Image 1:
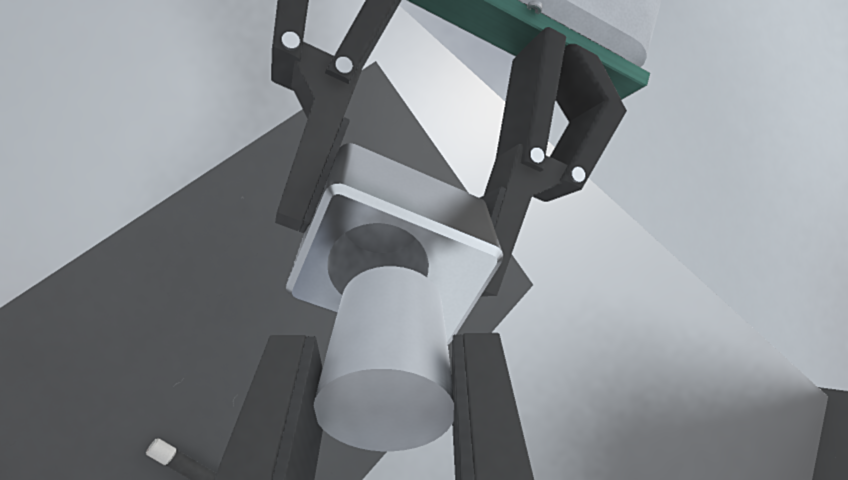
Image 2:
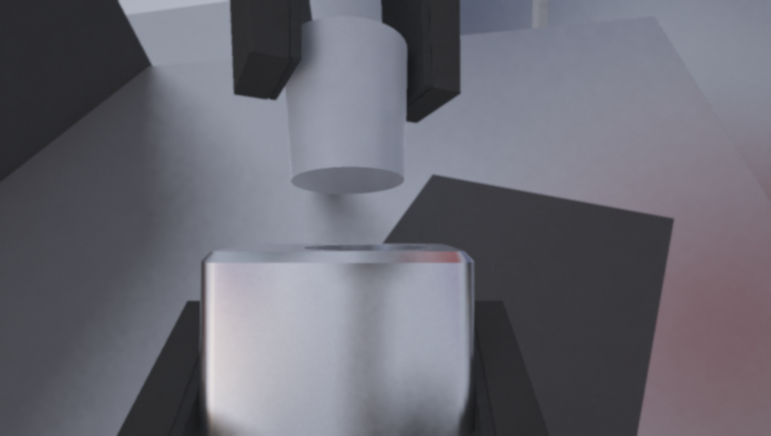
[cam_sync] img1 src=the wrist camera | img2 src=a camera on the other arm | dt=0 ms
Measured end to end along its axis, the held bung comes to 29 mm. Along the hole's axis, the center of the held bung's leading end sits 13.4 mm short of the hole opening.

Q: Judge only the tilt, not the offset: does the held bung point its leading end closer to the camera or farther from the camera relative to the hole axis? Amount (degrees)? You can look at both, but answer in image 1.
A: Closer, 9 degrees
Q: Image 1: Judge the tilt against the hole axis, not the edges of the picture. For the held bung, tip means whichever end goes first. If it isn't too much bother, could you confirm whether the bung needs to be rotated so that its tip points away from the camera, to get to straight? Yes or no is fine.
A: Yes
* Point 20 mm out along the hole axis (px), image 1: [374, 317]
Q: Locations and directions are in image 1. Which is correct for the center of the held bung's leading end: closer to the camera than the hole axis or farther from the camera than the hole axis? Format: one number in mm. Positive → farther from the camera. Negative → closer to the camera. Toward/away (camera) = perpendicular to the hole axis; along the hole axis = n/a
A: 1.2
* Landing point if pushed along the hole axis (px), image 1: [392, 272]
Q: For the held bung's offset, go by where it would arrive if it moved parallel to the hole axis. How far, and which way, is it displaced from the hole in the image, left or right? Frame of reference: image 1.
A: 3.7 mm right
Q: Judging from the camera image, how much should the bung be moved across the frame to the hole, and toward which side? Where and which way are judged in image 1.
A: 3.7 mm toward the left
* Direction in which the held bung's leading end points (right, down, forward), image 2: [0.03, 0.99, -0.16]
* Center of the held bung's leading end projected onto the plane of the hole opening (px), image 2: [348, 247]
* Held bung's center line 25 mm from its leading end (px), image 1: [385, 396]
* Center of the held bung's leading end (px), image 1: [391, 304]
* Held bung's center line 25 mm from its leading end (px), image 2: [346, 68]
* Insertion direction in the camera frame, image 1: [-0.04, -0.49, 0.87]
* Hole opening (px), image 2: [367, 247]
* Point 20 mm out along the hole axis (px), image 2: [367, 150]
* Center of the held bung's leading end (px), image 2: [348, 182]
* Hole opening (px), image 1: [378, 267]
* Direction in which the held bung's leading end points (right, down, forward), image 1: [0.00, -0.61, 0.79]
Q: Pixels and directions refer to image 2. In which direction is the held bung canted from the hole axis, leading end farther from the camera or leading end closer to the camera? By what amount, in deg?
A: Closer, 9 degrees
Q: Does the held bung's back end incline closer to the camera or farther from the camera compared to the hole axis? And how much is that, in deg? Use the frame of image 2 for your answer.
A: Farther, 9 degrees
